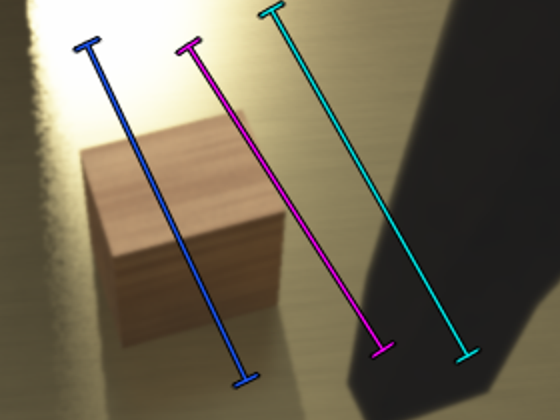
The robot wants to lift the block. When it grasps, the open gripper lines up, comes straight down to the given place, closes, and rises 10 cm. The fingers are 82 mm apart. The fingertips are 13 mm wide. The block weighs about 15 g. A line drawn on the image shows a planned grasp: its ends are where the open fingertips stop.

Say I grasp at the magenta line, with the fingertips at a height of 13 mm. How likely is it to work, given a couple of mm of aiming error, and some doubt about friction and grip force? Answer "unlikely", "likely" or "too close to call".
unlikely
